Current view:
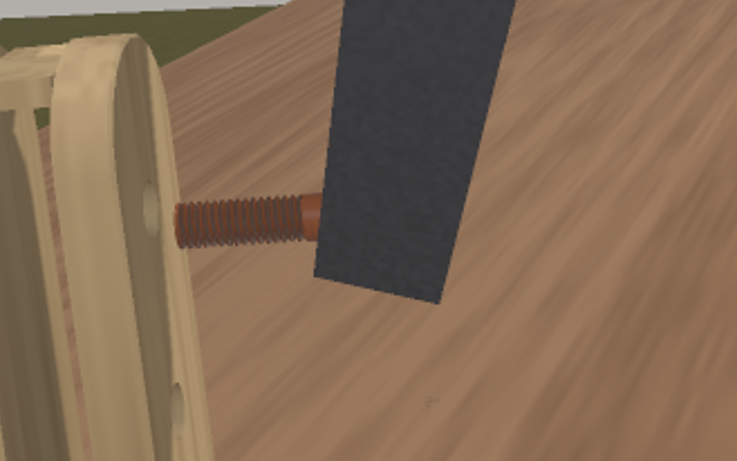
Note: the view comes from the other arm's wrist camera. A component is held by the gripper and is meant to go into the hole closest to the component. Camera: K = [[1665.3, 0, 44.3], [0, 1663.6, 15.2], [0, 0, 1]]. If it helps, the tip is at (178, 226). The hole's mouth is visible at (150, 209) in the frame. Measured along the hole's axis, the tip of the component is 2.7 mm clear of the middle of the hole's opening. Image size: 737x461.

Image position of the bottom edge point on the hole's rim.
(152, 238)
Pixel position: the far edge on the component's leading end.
(183, 225)
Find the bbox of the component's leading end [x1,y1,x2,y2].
[173, 202, 183, 249]
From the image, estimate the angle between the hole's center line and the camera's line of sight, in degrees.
75°
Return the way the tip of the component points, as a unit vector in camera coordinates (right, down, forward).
[-0.96, 0.10, 0.26]
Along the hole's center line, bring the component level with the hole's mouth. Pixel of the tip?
(153, 227)
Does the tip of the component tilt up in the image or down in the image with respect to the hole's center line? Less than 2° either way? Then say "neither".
neither
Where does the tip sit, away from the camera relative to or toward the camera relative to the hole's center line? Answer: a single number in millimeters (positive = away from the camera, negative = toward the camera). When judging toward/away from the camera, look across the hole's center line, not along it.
0.5
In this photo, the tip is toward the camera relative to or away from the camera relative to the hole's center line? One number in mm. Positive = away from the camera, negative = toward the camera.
0.5
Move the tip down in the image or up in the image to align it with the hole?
up
